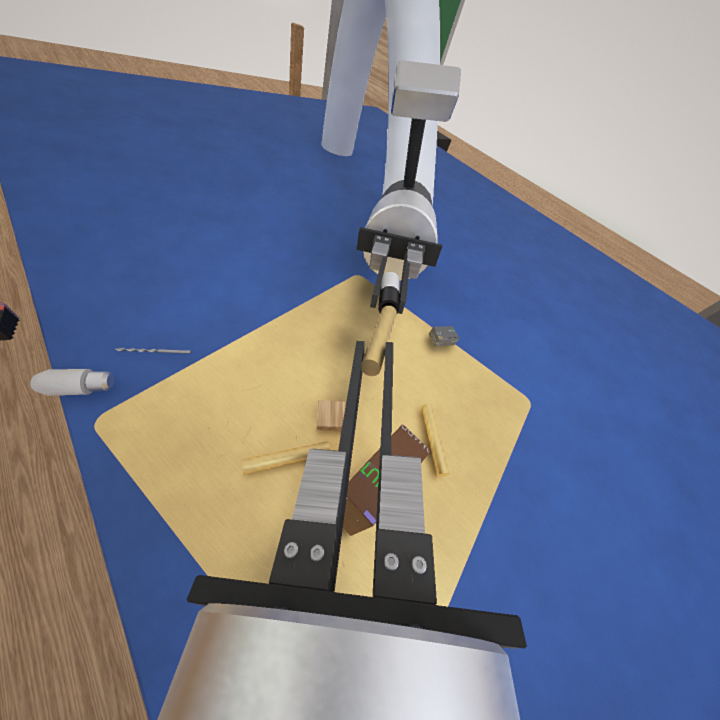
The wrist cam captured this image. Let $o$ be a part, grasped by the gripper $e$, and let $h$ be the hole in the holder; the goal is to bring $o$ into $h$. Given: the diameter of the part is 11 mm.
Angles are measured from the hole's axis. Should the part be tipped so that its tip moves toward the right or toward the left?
Its tip should move toward the left.
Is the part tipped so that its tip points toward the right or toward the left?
Its tip points toward the right.
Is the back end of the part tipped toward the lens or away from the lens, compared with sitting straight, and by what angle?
Toward the lens, 8°
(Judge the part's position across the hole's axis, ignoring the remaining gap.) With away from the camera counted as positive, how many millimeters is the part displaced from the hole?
-5 mm
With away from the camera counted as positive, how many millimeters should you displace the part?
5 mm
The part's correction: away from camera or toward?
Away from the camera.
